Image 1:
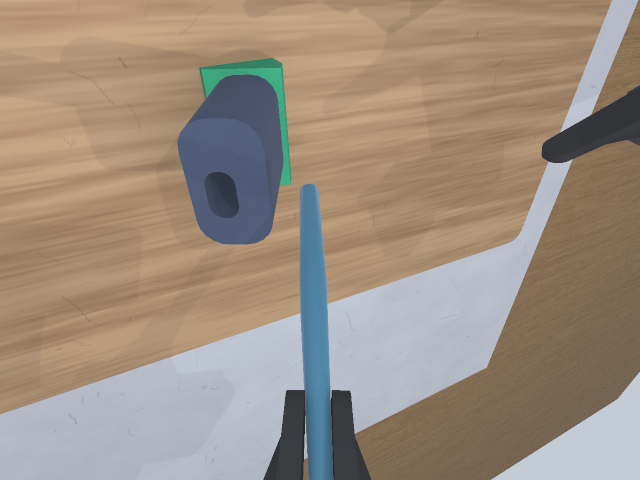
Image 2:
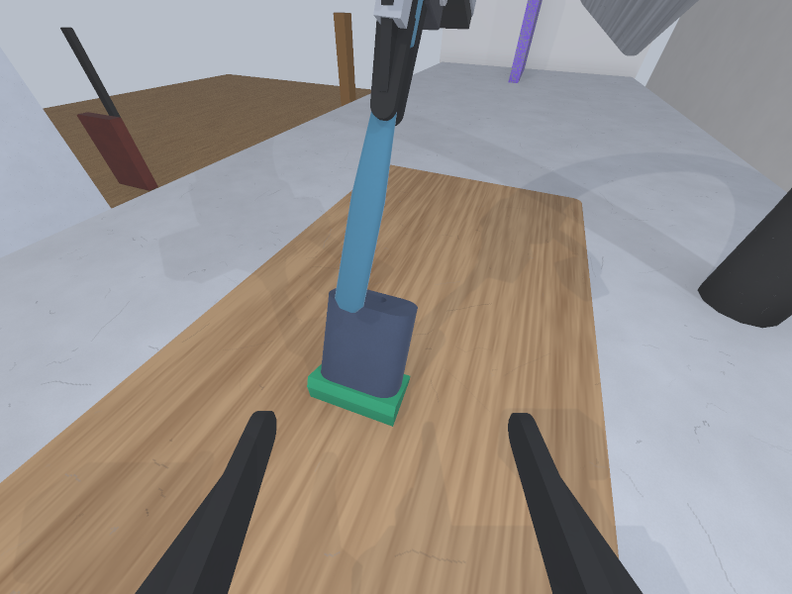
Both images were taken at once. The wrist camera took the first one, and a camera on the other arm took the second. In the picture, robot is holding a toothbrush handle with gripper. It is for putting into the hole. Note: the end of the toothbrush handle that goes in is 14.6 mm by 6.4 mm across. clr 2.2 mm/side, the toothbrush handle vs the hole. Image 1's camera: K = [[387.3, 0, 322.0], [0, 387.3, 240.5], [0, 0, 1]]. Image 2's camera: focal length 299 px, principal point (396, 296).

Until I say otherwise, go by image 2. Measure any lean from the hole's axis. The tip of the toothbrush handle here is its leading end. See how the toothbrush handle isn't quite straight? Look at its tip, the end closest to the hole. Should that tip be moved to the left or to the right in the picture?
Right

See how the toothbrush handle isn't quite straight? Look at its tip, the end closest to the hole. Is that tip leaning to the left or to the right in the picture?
Left
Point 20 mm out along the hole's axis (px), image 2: (375, 263)
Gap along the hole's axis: 0.29 cm
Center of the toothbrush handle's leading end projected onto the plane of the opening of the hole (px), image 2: (347, 314)
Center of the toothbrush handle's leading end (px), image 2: (347, 309)

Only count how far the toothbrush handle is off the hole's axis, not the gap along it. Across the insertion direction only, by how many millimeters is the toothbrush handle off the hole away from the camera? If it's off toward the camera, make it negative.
-29.1 mm

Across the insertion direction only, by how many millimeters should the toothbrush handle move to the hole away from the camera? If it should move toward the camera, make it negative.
+29.1 mm
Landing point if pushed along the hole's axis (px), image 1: (309, 193)
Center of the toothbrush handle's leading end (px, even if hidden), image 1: (309, 198)

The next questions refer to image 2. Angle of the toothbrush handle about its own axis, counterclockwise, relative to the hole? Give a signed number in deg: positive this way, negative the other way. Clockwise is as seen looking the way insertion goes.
-2
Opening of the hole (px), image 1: (222, 195)
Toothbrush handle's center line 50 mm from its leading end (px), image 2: (367, 201)

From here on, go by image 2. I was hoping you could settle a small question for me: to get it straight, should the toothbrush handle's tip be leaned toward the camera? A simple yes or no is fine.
Yes

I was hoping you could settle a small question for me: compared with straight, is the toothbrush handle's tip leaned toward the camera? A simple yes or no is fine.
No

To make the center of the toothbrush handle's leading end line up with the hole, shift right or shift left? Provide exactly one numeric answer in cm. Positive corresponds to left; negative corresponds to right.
-1.07
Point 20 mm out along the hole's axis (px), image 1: (208, 228)
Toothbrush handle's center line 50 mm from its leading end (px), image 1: (313, 292)
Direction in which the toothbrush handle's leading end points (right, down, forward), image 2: [-0.22, 0.89, 0.39]

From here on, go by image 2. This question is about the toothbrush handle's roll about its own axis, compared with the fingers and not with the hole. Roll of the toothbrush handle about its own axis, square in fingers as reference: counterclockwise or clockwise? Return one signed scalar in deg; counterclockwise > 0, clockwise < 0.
0
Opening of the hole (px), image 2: (370, 297)
